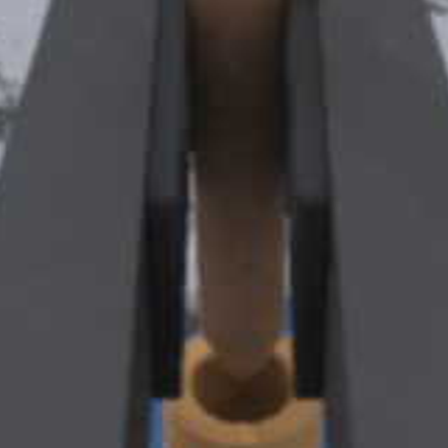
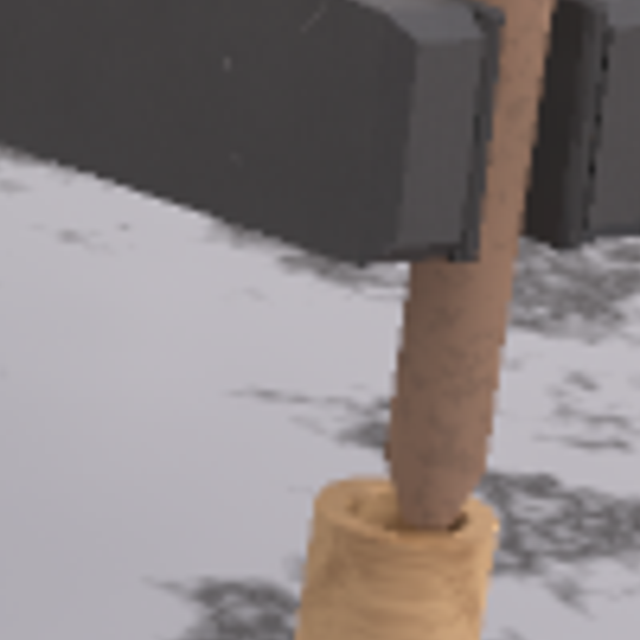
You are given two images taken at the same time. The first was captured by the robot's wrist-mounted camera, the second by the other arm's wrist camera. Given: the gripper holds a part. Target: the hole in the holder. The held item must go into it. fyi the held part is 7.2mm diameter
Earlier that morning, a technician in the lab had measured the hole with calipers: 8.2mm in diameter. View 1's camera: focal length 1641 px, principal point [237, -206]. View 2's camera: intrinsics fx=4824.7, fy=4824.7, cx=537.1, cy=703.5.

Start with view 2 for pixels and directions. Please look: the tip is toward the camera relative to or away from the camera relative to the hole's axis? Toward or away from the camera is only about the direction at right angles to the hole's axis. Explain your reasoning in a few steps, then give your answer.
View 2: tip at [426, 520], hole at [406, 511]
View 1: tip at [243, 360], hole at [242, 383]
Let g be the gap along the axis, d the offset away from view 2's camera, and s the offset to the right in view 2
s ≈ 1.5 mm
In view 2 it looks -0.4 mm out along the axis: 0.93 g + 0.36 d = -0.4
In view 1 it looks 1.7 mm out along the axis: 0.72 g - 0.53 d + 0.46 s = 1.7
Solving: g = 0.2 mm, d = -1.6 mm
So: toward

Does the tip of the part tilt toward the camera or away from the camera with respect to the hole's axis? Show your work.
If it were straight, the part would be seen about 69° from end-on
It's seen about 71° from end-on
Its back end leans 71 - 69 = 2° away from the camera, so its tip points toward the camera
So: toward

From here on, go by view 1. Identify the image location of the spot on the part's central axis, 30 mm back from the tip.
[237, 63]

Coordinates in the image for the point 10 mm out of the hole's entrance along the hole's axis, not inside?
[242, 287]

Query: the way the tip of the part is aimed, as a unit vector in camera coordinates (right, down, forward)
[0.02, 0.89, 0.45]

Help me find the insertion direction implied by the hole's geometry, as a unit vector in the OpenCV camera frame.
[0.00, 0.91, 0.42]

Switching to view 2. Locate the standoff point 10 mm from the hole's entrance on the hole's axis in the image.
[426, 378]

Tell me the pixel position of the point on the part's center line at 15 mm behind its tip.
[455, 315]

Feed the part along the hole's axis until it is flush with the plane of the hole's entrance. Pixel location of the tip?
[426, 523]

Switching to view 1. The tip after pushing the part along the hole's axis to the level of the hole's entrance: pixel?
[243, 362]

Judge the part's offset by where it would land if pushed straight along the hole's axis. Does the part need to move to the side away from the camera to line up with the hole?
No

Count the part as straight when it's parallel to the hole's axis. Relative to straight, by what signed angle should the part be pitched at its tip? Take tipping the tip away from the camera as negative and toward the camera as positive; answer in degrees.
+2°

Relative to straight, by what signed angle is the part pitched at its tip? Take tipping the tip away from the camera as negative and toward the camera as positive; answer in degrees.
-2°
